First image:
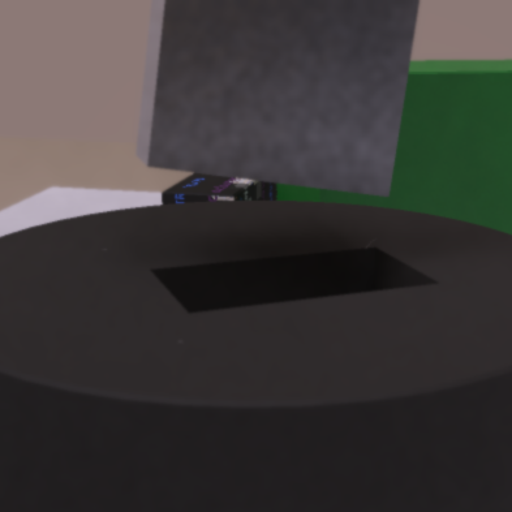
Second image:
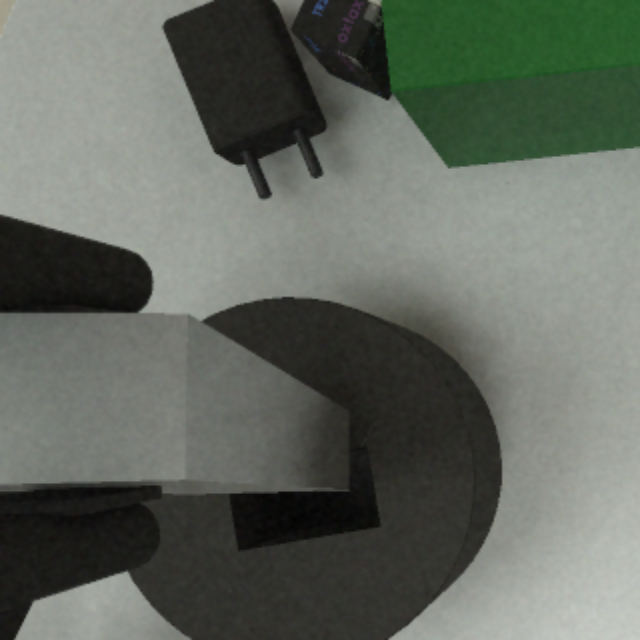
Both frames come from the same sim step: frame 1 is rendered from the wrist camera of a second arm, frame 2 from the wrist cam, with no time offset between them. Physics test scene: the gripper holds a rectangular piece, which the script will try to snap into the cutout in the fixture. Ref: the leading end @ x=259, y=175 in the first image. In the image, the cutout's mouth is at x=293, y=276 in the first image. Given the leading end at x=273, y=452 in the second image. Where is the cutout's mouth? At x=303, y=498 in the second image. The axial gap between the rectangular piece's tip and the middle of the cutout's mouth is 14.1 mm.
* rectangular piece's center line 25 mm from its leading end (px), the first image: x=278, y=26
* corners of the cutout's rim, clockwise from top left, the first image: x=149, y=269, x=375, y=247, x=440, y=283, x=188, y=313
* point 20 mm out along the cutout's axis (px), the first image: x=293, y=155
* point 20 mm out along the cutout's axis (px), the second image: x=275, y=505
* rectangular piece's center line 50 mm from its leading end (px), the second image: x=218, y=440
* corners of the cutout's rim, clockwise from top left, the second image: x=224, y=470, x=367, y=446, x=381, y=526, x=238, y=551
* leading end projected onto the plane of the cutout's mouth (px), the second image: x=292, y=450
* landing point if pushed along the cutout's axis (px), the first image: x=259, y=254
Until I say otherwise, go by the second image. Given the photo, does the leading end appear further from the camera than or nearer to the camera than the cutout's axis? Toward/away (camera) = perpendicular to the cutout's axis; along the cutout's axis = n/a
further
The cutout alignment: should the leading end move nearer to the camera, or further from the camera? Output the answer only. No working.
nearer
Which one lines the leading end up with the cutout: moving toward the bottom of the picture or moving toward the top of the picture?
down
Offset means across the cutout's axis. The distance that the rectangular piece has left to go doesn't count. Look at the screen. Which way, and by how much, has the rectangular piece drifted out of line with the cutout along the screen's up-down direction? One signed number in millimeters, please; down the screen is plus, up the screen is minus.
-14.5 mm
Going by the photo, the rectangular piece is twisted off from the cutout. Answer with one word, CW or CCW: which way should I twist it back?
CCW
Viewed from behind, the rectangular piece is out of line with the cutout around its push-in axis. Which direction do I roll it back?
Counterclockwise
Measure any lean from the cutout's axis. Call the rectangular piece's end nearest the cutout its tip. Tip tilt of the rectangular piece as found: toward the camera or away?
As found, the tip is tilted 10° away from the camera.
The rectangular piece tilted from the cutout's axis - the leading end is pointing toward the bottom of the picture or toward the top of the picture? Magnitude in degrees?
down, 4 deg
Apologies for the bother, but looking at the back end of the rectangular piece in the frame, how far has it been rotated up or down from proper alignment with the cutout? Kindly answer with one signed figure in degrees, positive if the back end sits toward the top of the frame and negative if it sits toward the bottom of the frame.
+4°
